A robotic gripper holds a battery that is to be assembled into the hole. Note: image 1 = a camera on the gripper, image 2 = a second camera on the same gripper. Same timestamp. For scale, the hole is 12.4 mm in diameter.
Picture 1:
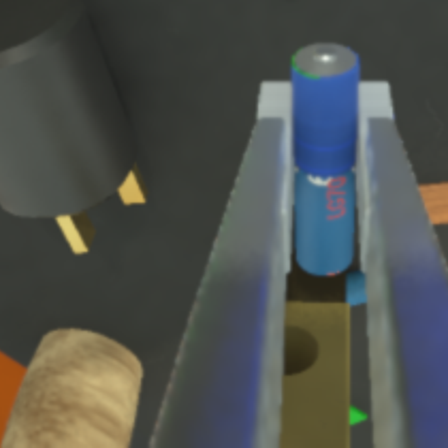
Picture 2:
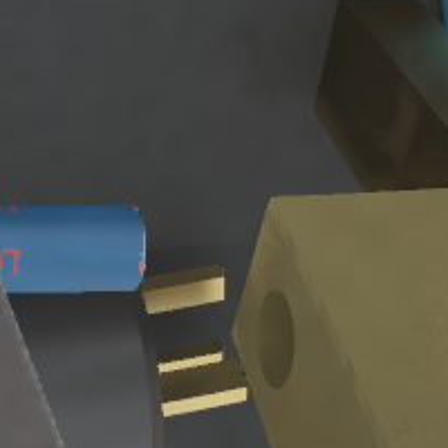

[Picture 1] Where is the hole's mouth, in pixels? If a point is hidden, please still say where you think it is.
(286, 349)
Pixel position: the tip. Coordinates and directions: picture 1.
(324, 256)
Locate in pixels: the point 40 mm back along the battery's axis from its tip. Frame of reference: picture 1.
(325, 80)
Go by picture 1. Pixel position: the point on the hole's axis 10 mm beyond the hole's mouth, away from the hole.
(285, 319)
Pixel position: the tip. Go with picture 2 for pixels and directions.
(136, 247)
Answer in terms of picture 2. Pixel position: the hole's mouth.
(275, 338)
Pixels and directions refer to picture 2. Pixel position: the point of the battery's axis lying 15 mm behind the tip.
(13, 249)
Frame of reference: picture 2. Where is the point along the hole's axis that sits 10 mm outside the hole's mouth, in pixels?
(197, 343)
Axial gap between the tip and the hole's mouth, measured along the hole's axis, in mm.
17 mm
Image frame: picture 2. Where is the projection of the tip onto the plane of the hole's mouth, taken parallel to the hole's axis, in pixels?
(265, 243)
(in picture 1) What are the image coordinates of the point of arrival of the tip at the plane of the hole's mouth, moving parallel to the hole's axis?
(324, 311)
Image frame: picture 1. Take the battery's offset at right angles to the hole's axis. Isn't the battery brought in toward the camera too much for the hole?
No
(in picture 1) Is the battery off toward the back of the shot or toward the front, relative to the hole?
Toward the back
